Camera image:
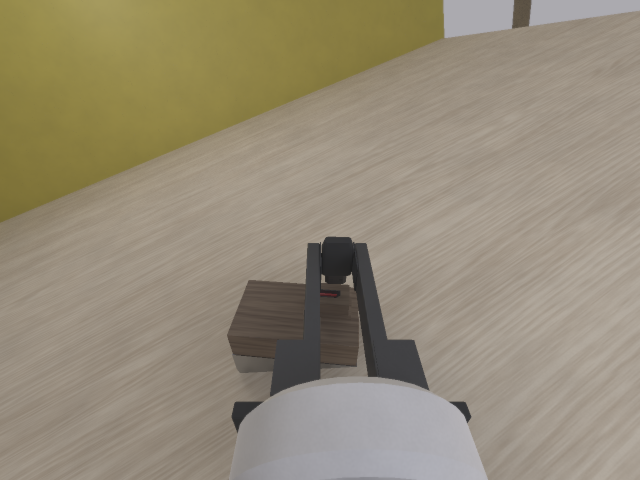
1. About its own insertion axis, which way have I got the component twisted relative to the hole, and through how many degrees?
Counterclockwise, through 6 degrees.
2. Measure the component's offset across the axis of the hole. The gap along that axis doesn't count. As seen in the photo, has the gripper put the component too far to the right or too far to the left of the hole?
It has put it too far to the right.
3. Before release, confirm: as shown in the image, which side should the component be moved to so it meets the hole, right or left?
Left
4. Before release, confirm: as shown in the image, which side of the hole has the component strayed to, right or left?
Right
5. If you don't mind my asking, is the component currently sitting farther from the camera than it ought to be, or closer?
farther
